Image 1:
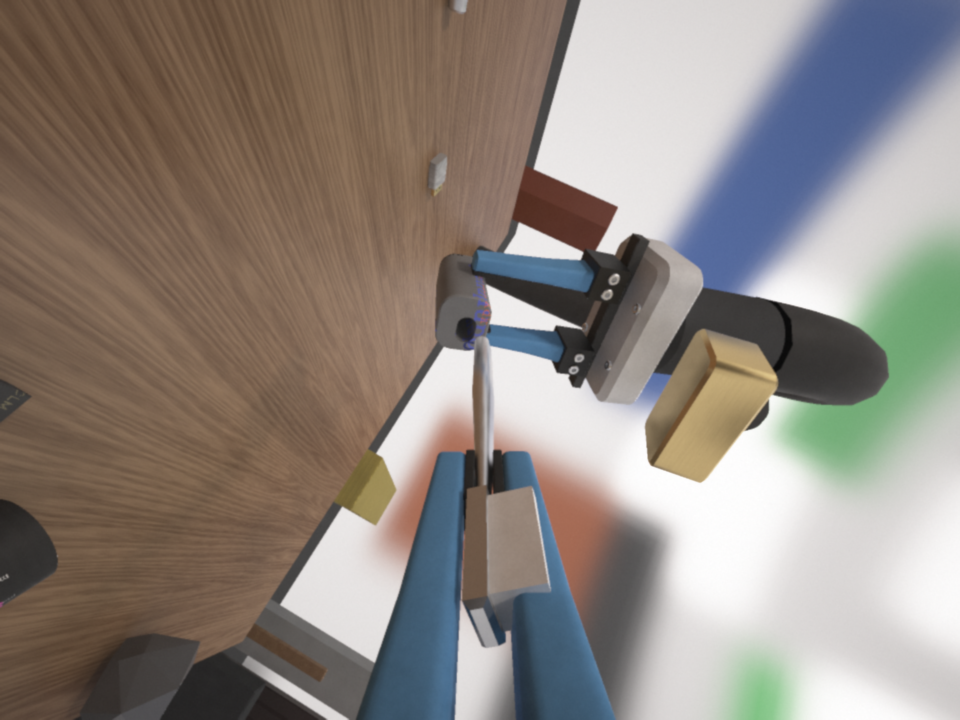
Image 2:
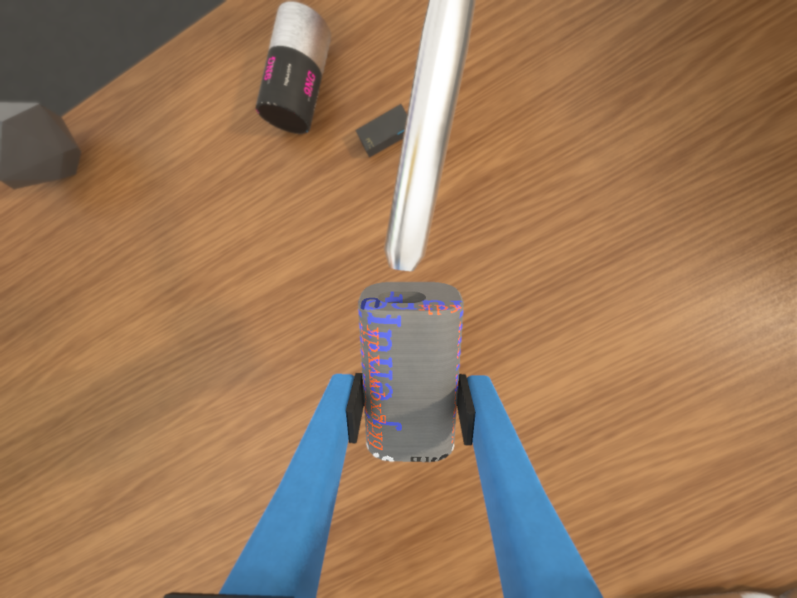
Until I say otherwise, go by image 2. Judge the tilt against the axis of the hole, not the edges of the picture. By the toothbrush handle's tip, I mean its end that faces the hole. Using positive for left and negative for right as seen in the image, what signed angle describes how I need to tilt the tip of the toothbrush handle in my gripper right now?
-11°
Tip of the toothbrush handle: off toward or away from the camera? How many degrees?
Toward, 7°
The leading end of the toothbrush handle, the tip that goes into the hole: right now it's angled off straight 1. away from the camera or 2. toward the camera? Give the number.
2
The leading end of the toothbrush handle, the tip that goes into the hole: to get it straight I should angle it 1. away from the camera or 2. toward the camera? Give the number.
1
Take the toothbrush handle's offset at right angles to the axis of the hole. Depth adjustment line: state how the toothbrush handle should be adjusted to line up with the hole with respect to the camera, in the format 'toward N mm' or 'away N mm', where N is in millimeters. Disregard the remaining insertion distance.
away 7.0 mm
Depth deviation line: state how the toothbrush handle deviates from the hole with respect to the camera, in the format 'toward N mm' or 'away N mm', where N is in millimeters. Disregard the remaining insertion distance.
toward 7.0 mm
